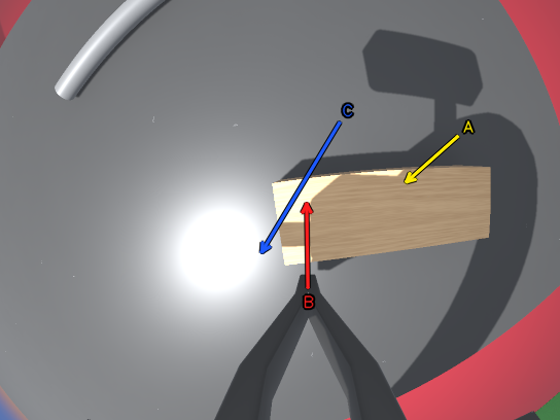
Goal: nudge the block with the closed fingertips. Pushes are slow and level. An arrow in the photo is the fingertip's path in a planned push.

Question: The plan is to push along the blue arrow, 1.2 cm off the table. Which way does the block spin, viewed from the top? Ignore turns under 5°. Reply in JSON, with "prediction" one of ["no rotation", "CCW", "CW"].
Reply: {"prediction": "CCW"}
